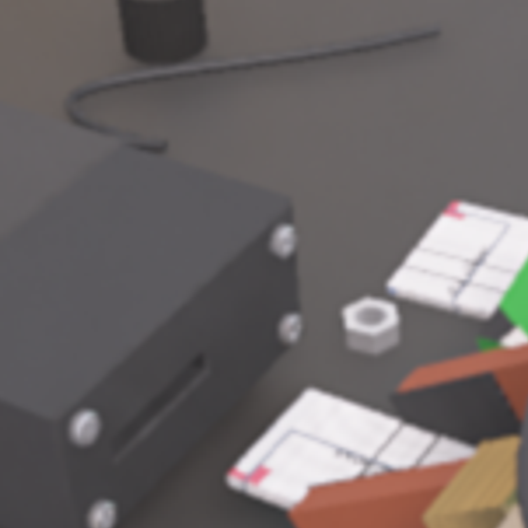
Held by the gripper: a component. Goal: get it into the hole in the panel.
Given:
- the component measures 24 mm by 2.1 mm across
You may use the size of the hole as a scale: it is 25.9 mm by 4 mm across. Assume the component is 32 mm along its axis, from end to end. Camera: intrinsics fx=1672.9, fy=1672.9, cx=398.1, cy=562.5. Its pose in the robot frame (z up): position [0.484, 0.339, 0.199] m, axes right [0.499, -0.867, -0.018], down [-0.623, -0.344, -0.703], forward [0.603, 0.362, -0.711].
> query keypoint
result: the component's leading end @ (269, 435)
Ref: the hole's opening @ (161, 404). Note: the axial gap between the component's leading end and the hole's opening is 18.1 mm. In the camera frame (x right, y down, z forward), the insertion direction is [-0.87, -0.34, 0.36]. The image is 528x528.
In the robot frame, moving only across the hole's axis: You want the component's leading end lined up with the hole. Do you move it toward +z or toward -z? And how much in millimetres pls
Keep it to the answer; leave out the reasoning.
+z, 2 mm
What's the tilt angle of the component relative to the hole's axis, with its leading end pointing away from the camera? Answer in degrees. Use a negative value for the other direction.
0
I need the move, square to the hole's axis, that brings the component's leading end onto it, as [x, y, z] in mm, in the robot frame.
[-4.2, 0.0, 2.3]
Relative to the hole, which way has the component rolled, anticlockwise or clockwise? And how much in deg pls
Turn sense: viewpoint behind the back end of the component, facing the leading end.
0°
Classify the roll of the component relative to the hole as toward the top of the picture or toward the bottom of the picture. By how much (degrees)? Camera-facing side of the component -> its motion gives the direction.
0°
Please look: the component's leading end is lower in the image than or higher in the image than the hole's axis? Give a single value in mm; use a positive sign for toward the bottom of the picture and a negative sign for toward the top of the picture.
-2
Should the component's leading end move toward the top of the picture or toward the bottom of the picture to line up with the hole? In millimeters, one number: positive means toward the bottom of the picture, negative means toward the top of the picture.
2
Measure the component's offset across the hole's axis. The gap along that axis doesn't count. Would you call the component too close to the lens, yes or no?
No
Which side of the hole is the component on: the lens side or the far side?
the far side
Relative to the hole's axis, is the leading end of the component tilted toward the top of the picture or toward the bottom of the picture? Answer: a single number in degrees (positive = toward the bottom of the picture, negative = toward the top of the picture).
0
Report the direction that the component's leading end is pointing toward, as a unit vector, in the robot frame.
[0.00, 1.00, 0.00]
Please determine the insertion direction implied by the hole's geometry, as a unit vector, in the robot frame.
[0.00, 1.00, 0.00]
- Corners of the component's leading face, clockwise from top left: (308, 389), (309, 399), (229, 484), (227, 474)
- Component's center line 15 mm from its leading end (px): (348, 465)
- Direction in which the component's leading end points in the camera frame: [-0.87, -0.34, 0.36]
